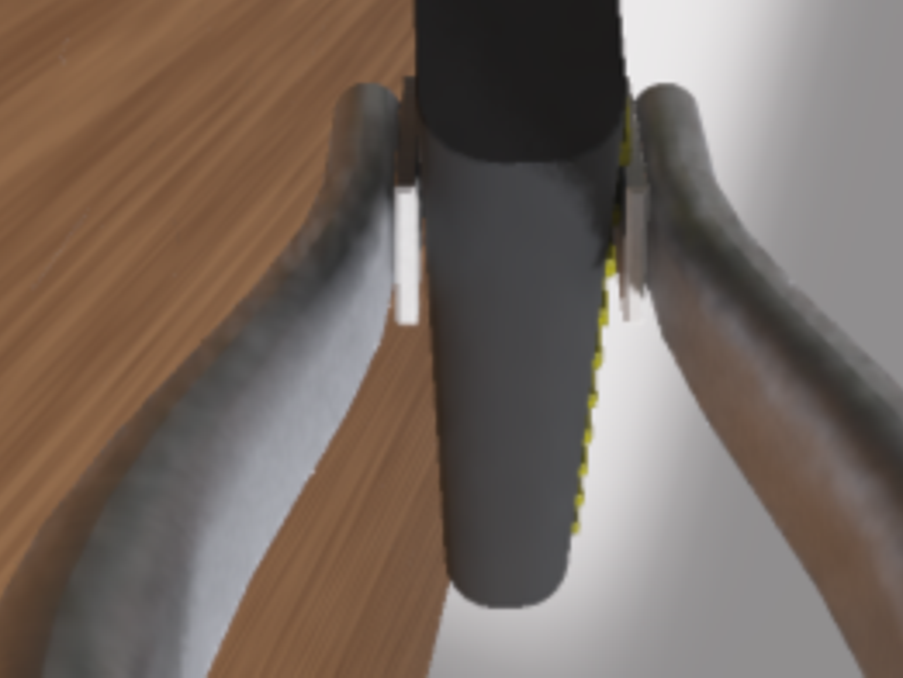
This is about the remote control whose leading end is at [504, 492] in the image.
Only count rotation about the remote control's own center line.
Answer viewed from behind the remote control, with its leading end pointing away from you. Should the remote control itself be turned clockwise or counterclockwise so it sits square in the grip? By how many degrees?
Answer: clockwise, 2 degrees
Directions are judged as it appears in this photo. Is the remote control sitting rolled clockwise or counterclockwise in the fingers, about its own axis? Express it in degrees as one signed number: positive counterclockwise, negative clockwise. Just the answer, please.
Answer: 2
